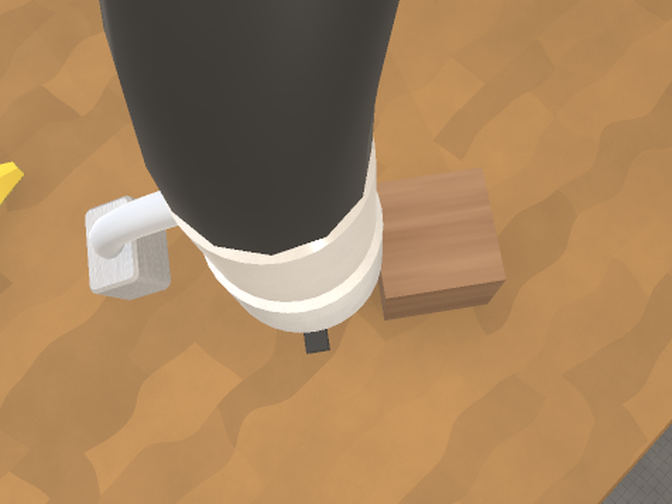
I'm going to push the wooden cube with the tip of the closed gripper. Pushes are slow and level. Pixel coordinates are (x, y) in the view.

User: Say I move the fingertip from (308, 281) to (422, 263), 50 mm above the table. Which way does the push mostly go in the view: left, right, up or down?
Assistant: right

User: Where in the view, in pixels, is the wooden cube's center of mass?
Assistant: (430, 248)

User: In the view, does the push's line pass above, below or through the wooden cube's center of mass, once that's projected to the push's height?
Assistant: Below it

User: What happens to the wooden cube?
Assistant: It slides, and turns counterclockwise by about 10° (seen from above).
